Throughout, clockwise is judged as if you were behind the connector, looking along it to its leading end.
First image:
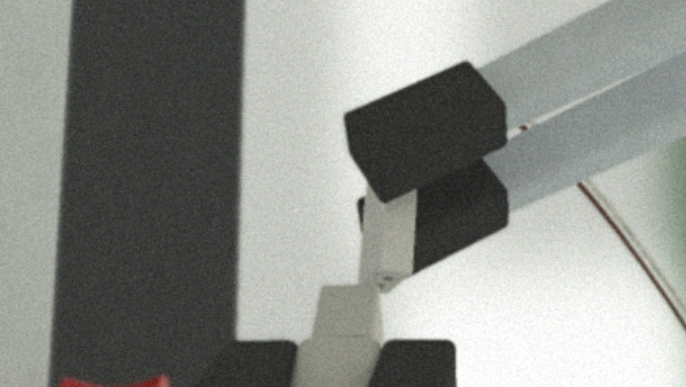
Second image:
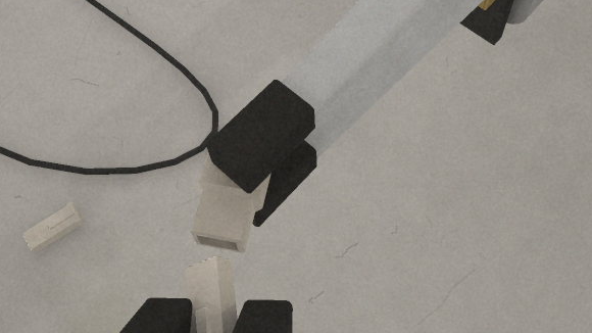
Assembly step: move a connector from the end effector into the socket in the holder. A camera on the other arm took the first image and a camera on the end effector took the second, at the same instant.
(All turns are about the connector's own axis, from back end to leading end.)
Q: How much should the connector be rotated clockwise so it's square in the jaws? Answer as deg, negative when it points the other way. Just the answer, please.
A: +31

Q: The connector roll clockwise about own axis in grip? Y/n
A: no
